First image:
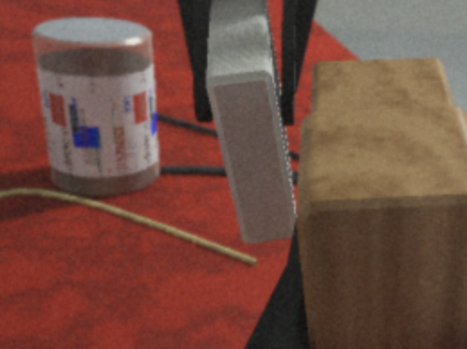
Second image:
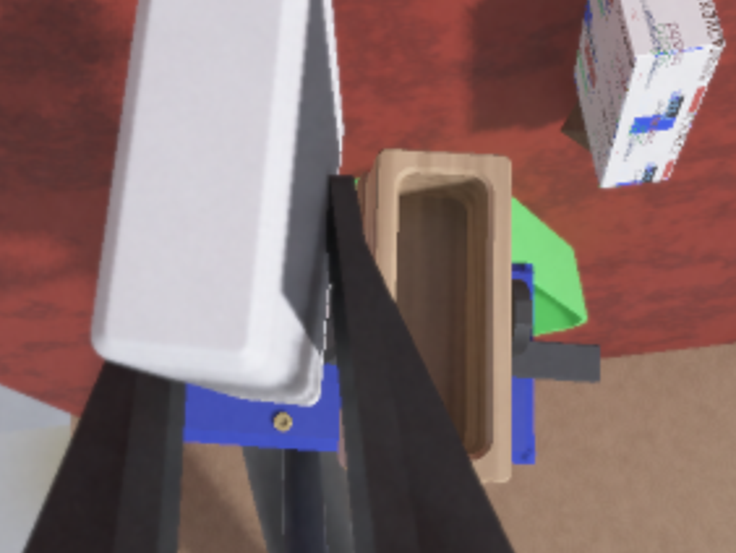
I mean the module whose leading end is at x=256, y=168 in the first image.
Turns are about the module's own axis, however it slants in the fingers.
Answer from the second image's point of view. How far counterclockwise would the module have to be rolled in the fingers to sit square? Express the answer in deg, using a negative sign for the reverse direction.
7
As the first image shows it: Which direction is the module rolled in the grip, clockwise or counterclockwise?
Counterclockwise
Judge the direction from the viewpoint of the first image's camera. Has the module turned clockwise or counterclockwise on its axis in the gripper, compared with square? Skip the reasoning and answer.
Counterclockwise
